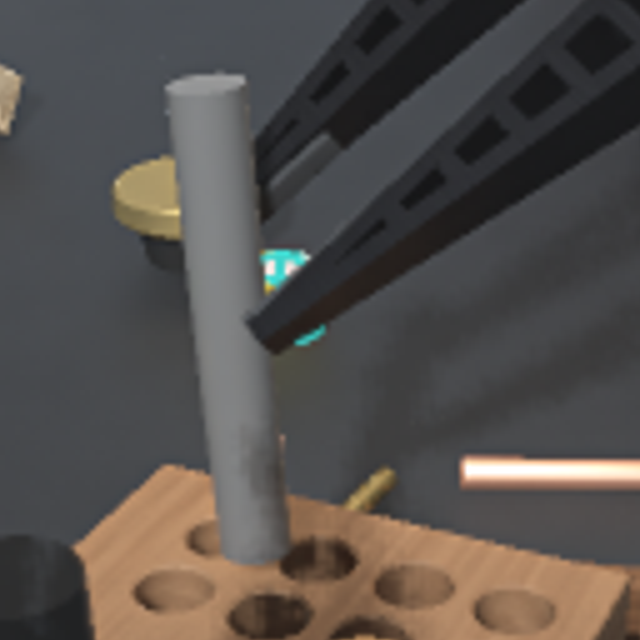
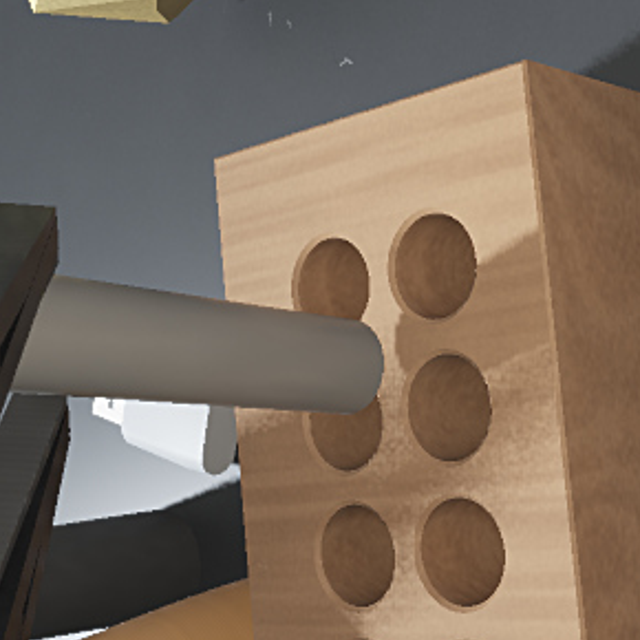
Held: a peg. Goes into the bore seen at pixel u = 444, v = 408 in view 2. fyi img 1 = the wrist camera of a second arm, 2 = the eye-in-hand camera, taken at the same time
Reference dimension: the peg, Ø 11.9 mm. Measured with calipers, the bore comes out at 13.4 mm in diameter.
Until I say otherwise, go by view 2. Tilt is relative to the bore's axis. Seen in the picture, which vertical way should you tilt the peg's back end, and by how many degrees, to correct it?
Down, 5°
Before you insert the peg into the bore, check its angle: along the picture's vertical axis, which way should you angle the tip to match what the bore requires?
Up
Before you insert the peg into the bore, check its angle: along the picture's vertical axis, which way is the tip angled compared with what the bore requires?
Down
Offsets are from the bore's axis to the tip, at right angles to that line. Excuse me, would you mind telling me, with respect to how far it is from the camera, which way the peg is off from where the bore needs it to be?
Too far from the camera
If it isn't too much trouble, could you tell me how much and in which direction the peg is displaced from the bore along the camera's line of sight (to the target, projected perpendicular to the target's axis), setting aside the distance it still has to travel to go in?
10.0 mm away from the camera
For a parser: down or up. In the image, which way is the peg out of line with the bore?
up
